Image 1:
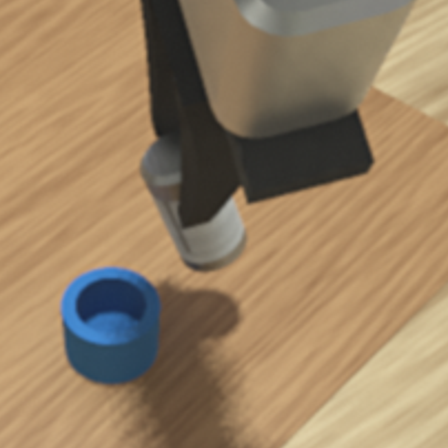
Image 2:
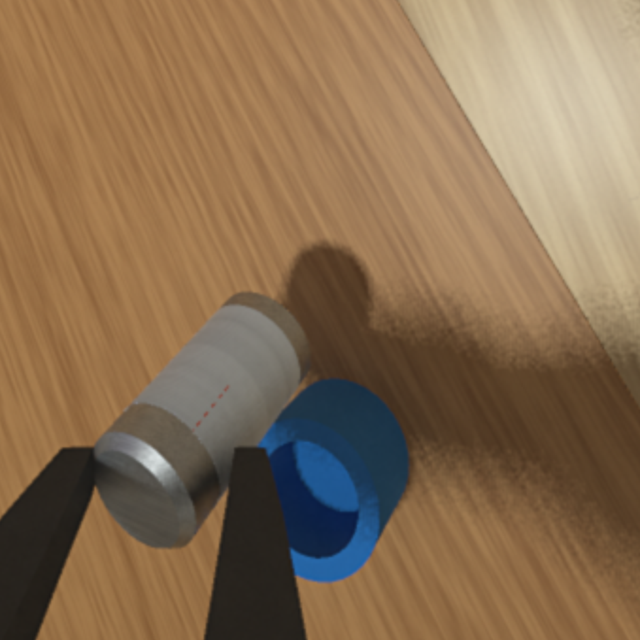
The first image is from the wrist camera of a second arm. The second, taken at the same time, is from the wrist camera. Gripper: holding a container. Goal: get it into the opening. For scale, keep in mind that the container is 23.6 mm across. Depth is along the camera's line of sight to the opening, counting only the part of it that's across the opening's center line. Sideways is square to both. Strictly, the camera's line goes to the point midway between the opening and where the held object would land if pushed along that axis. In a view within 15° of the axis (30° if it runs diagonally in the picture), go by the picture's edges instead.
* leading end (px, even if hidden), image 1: (215, 249)
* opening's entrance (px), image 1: (110, 304)
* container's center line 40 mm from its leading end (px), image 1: (178, 165)
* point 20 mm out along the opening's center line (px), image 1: (109, 266)
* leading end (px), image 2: (269, 333)
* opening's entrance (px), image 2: (307, 498)
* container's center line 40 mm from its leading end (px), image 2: (154, 475)
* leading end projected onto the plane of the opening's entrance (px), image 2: (288, 318)
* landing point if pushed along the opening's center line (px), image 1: (212, 269)

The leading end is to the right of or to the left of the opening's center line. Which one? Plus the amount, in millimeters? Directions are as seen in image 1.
right, 35.2 mm

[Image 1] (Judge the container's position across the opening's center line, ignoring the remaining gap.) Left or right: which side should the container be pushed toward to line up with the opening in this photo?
left

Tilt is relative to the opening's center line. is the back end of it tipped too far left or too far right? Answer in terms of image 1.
left

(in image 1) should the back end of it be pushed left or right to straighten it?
right

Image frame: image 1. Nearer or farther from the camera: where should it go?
nearer

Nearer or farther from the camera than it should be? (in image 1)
farther

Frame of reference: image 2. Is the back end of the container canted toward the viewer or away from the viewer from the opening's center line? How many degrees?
away, 19.7°

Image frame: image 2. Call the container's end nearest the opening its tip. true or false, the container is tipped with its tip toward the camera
true
